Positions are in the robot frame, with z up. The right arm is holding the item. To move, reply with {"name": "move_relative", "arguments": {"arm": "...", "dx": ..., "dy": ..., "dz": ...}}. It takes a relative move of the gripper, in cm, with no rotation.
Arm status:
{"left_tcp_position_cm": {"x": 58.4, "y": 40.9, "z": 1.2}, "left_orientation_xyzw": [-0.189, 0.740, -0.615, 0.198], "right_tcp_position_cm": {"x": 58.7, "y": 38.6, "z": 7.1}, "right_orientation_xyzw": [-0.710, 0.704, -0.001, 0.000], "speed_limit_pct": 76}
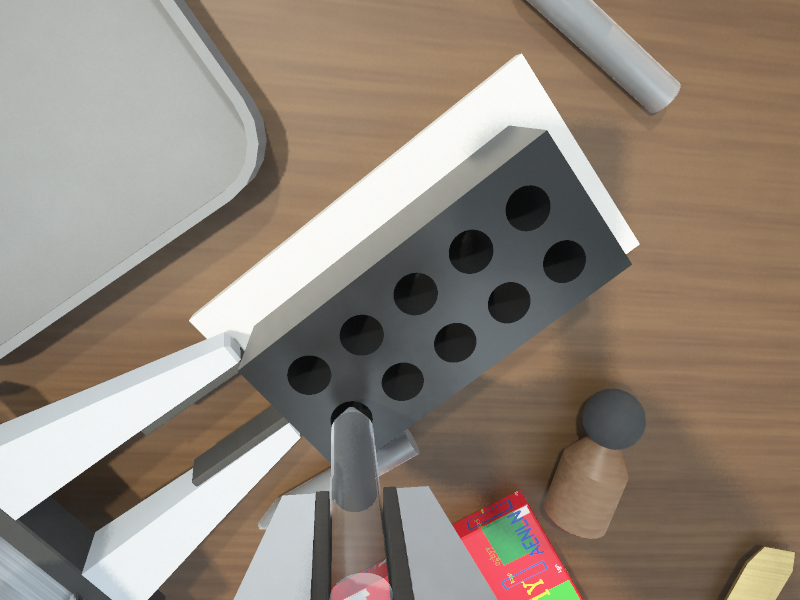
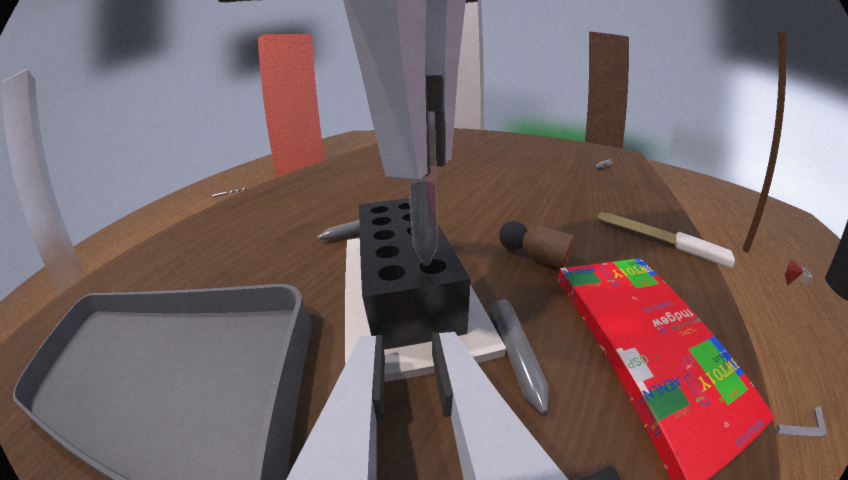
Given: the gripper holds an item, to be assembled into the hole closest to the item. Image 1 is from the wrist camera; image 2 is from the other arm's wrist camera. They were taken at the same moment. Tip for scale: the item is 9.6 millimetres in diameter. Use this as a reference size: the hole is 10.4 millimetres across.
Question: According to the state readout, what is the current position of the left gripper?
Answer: {"x": 58.4, "y": 40.9, "z": 1.2}

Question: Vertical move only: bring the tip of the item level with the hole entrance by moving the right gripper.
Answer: {"name": "move_relative", "arguments": {"arm": "right", "dx": 0.0, "dy": 0.0, "dz": 0.0}}
